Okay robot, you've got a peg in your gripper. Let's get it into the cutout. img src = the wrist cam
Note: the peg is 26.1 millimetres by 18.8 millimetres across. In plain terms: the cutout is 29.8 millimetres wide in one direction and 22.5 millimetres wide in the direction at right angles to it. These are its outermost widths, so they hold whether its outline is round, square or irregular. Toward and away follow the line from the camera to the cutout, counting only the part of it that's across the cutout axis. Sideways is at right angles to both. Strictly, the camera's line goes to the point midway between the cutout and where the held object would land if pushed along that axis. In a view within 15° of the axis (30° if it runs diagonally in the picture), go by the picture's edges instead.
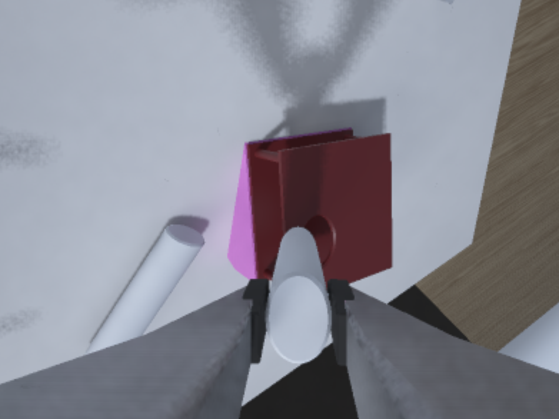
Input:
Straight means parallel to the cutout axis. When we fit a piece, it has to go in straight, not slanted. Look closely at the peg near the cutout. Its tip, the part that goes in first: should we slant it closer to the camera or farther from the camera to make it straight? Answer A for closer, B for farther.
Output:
A
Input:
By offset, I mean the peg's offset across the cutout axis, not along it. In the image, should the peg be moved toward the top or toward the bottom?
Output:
Top
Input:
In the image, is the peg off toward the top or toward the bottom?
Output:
Bottom
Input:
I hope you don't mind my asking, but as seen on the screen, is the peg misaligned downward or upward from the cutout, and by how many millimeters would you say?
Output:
Downward, 9.1 mm
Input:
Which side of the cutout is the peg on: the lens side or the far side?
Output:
the lens side
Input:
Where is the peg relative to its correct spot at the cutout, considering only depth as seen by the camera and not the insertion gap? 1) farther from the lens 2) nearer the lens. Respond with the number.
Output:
2
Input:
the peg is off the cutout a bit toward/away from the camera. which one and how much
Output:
toward, 16.4 mm
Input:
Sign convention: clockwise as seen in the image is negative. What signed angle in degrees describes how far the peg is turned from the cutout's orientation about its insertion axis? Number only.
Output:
-6.5
